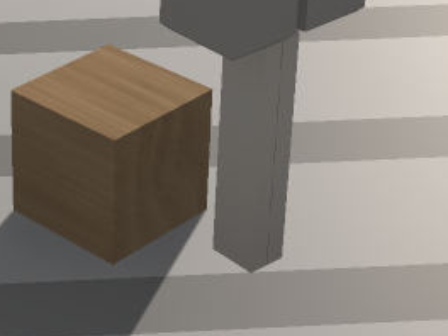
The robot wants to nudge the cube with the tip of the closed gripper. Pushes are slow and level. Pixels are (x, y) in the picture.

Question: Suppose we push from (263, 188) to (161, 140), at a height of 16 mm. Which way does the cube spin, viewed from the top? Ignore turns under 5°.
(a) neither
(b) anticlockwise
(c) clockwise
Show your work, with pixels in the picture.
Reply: In the picture, it goes mostly left.
The center of mass is at (110, 150). Projected to the push's height, it's at (110, 140).
The push's line passes above the center of mass.
Pushing left, above the center of mass, turns it counterclockwise.
Answer: b
